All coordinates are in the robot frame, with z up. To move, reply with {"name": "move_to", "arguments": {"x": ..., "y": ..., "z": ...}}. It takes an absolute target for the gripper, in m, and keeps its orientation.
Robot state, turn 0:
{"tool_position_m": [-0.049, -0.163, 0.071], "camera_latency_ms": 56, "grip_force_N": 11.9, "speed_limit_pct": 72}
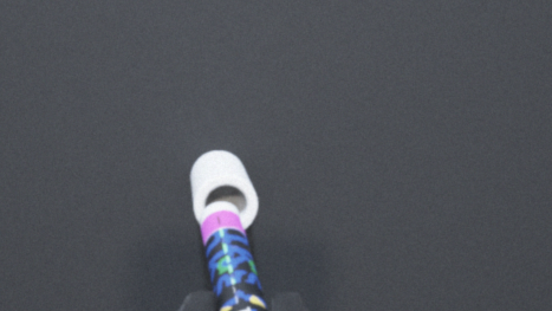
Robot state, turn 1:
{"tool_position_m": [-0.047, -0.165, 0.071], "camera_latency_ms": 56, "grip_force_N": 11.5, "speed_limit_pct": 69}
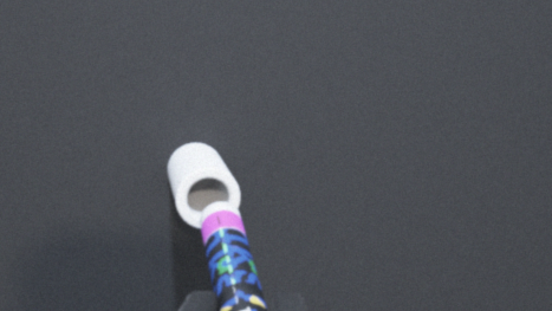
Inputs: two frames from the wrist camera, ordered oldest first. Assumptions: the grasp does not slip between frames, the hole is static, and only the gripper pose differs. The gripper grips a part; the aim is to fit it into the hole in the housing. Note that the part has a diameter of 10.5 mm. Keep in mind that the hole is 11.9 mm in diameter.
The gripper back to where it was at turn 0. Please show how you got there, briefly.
Now at [-0.047, -0.165, 0.071]
Move by [-0.002, 0.002, 0.000]
x: -0.047 - 0.002 = -0.049
y: -0.165 + 0.002 = -0.163
z: 0.071 + 0.000 = 0.071
Final answer: {"name": "move_to", "arguments": {"x": -0.049, "y": -0.163, "z": 0.071}}
